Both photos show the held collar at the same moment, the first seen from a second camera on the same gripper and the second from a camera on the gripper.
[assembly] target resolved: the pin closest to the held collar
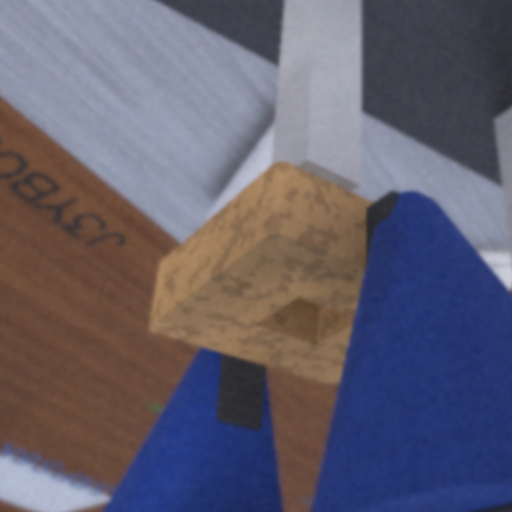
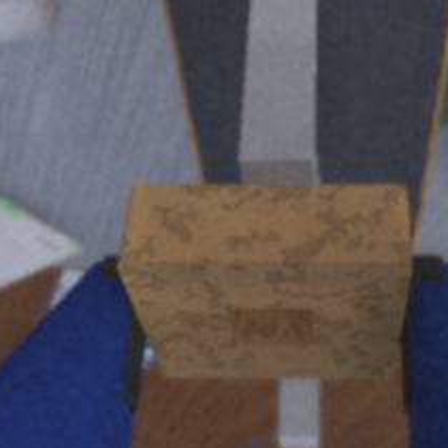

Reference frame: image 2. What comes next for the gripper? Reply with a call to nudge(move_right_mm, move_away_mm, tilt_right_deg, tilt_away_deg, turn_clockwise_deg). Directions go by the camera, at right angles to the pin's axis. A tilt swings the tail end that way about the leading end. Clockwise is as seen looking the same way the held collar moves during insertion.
nudge(0.0, 0.2, 0, 0, 0)

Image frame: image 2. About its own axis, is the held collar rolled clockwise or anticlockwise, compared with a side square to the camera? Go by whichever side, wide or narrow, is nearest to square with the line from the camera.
anticlockwise
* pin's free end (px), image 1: [314, 188]
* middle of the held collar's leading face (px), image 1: [310, 256]
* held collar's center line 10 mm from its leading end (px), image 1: [308, 312]
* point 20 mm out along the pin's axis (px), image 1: [310, 293]
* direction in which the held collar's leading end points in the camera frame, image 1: [0.01, -0.84, 0.55]
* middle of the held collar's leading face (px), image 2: [274, 255]
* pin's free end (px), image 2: [277, 182]
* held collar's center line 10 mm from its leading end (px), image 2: [271, 317]
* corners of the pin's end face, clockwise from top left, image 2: [239, 160], [312, 160], [313, 202], [245, 202]
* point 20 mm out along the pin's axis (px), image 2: [273, 296]
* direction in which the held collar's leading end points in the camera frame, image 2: [0.02, -0.84, 0.55]
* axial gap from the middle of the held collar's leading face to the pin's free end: 13 mm
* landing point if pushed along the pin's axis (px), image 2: [277, 181]
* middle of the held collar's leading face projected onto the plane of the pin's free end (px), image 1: [313, 187]
